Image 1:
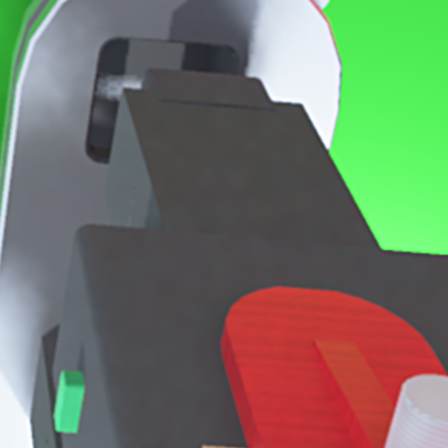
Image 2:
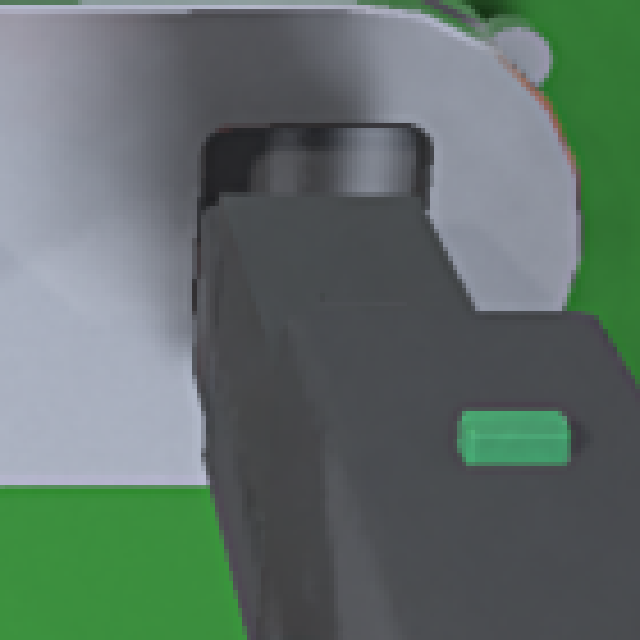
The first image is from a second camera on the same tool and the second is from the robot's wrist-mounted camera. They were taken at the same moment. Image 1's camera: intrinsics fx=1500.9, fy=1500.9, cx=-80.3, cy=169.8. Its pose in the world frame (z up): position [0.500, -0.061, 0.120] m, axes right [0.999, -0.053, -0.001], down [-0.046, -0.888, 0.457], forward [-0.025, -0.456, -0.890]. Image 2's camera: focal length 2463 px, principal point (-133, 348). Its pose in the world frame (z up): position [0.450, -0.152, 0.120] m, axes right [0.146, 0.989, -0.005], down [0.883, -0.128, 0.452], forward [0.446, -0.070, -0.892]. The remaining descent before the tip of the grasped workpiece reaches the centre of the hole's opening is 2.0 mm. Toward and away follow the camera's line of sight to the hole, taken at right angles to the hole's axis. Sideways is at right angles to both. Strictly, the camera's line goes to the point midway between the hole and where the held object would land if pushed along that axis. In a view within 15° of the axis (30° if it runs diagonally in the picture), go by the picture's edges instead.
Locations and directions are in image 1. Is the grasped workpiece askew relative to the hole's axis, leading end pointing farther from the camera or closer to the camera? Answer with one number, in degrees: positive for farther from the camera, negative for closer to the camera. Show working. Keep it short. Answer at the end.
Leading end at (193, 125)
30 mm back along its center line: (244, 260)
If it were straight, that would be at (244, 261)
The difference has a component of 1.1 px closer to the camera
At about 8.99 px/mm, that's 1.1 / 8.99 = 0.1 mm
Its tail end leans asin(0.1 / 30) = 0° that way
Final answer: 0

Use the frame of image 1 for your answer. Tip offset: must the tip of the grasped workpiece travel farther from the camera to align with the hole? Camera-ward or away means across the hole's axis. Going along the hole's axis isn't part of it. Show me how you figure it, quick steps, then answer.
Image 1: leading end at (193, 125), hole at (161, 105)
Image 2: leading end at (293, 290), hole at (311, 231)
Let g be the gap along the axis, d the offset away from image 1's camera, and s the offset to the right in image 1
s ≈ 2.6 mm
In image 1 it looks 3.3 mm out along the axis: 0.44 g + 0.9 d - 0.02 s = 3.3
In image 2 it looks -2.5 mm across the axis (right is positive): -1.0 d + 0.07 s = -2.5
Solving: g = 2.1 mm, d = 2.7 mm
Final answer: No

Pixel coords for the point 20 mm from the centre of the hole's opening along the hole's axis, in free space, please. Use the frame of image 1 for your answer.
(189, 187)

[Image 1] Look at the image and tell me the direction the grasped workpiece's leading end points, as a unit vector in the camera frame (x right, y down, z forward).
[0.00, -0.45, 0.89]

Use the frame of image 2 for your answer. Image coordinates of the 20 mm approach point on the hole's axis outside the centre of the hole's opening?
(361, 365)

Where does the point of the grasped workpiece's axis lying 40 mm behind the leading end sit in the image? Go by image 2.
(407, 609)

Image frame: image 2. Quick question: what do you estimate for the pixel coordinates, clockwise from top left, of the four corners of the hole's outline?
(208, 131), (429, 129), (409, 327), (197, 329)

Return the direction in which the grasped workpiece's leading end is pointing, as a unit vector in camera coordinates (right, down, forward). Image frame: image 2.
[0.00, -0.45, 0.89]

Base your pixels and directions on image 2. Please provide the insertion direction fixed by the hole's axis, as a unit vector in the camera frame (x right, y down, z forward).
[0.00, -0.45, 0.89]

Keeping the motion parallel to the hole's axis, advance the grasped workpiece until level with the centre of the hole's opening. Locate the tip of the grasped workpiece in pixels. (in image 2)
(289, 278)

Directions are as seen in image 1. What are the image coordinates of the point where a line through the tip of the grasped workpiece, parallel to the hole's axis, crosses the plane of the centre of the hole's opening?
(190, 117)
